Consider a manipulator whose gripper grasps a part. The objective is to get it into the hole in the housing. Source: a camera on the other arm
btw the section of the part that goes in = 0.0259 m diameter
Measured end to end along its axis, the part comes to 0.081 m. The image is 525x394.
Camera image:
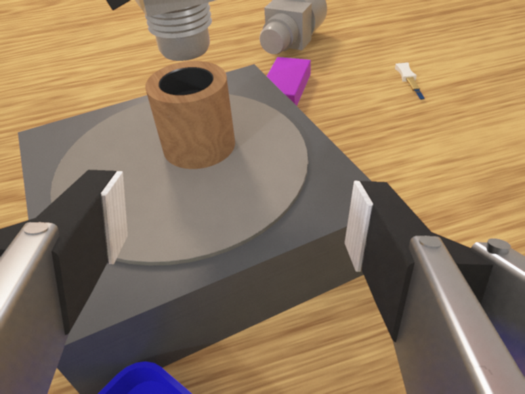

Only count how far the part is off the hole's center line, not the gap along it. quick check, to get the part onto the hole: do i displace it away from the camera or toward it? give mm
toward the camera, 11.0 mm
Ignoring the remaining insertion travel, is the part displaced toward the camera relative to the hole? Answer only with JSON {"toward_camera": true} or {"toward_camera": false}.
{"toward_camera": false}
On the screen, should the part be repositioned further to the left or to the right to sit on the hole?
It should be repositioned further to the left.
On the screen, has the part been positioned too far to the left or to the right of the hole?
It has been positioned too far to the right.
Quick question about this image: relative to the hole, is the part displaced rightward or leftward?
It's displaced rightward.
